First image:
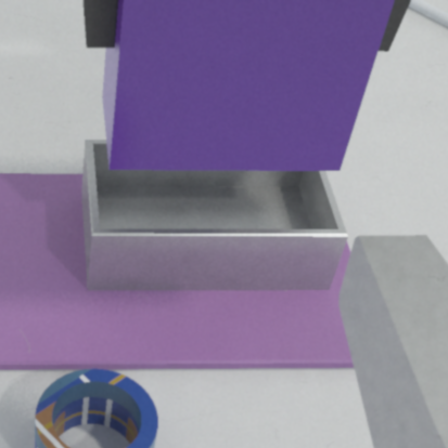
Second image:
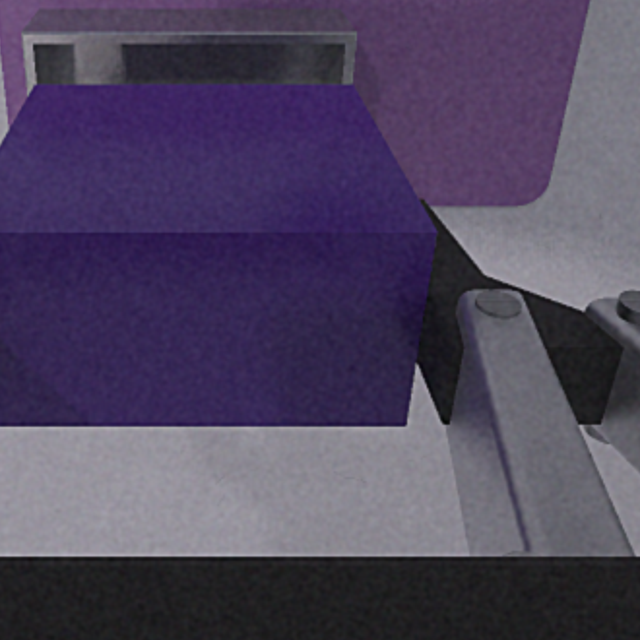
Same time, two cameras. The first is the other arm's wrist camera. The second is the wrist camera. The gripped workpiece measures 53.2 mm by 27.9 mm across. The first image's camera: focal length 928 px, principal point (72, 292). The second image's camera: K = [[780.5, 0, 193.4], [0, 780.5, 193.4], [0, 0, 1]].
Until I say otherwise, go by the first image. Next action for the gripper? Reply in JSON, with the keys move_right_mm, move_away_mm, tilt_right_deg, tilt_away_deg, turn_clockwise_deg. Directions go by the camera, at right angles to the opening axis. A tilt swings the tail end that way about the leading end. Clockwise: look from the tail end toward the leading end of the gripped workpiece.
{"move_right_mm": 0.9, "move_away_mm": -0.1, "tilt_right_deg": 0, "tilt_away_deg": 0, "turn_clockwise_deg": 0}
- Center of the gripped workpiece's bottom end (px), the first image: (216, 133)
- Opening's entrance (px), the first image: (210, 184)
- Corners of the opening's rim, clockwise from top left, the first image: (92, 143), (310, 145), (338, 229), (99, 228)
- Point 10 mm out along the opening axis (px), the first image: (216, 153)
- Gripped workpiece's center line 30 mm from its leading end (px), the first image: (237, 21)
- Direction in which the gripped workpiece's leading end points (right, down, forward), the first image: [-0.04, 0.68, 0.73]
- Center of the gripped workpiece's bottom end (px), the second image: (193, 159)
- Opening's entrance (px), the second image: (189, 125)
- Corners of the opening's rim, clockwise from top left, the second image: (32, 43), (345, 43), (332, 200), (47, 200)
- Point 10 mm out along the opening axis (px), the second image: (189, 145)
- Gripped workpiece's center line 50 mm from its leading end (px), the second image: (193, 332)
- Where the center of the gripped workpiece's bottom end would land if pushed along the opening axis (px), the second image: (193, 127)
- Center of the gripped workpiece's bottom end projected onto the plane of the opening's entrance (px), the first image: (207, 183)
